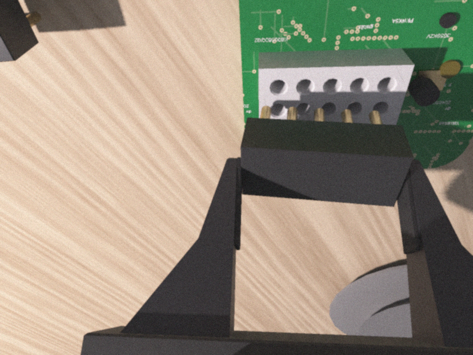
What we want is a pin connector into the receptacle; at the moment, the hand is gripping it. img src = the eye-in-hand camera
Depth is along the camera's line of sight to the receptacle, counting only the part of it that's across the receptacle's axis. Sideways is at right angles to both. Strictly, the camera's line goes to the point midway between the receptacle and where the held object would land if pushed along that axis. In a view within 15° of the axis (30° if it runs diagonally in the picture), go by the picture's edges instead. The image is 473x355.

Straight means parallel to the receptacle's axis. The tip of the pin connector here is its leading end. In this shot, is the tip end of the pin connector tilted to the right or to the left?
It's tilted to the right.

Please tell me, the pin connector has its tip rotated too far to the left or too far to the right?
Too far to the right.

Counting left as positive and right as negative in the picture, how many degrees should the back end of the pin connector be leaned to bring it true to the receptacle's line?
-5°

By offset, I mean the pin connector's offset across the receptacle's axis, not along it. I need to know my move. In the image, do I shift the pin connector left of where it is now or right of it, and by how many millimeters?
Right of it, 5.6 mm

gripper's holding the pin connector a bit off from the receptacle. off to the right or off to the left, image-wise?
to the left

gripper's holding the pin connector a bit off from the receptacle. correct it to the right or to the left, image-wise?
to the right

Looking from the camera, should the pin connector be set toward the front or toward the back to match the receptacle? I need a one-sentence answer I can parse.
It should be set toward the front.

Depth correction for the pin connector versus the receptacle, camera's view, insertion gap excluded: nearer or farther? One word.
nearer
